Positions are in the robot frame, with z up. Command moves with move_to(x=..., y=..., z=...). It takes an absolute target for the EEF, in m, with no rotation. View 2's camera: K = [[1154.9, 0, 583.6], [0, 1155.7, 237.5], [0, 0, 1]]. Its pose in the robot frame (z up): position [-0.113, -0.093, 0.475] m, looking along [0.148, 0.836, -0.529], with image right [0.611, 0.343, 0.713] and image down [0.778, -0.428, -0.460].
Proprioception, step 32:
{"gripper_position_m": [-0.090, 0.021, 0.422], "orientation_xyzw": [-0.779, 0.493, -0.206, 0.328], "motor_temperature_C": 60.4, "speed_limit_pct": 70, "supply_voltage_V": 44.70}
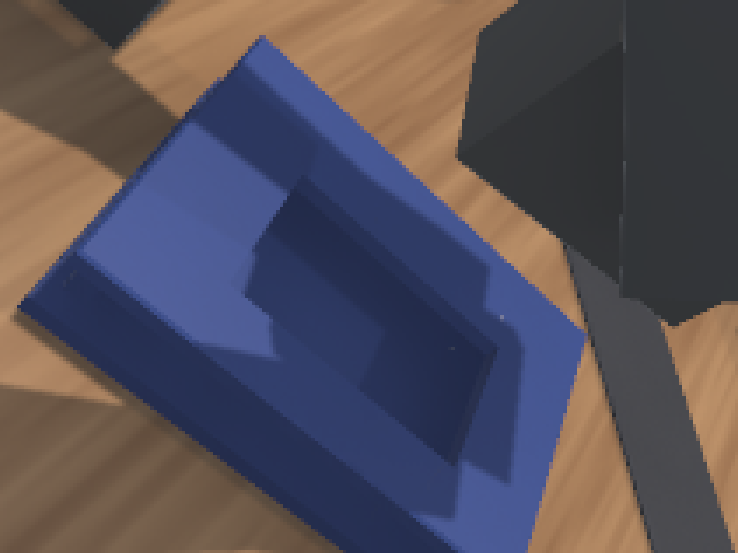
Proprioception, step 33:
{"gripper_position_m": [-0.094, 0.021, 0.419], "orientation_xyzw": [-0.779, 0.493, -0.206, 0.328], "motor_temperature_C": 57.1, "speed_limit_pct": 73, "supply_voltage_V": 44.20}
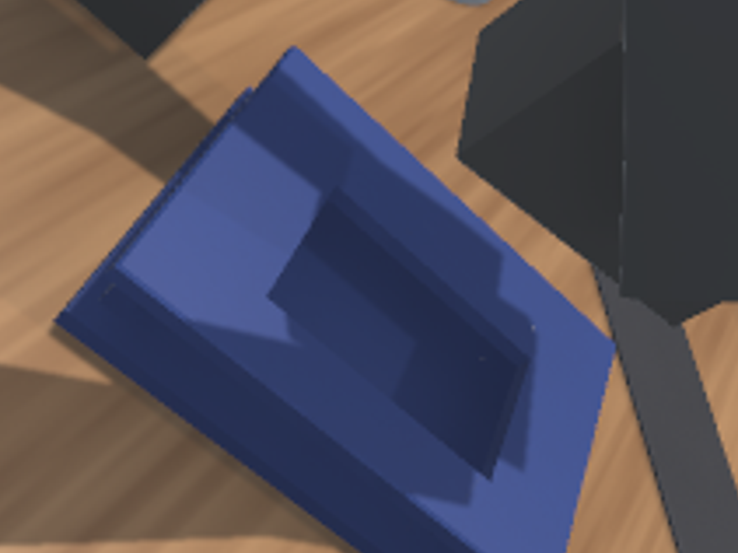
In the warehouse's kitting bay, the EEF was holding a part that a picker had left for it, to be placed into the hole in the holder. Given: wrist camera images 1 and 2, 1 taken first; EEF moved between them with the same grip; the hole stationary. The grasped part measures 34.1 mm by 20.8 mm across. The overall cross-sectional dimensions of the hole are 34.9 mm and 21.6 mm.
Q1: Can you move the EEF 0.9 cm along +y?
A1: move_to(x=-0.094, y=0.030, z=0.419)
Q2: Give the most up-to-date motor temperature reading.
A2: 57.1 C
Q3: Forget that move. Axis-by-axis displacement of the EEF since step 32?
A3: [-0.004, 0.000, -0.003]
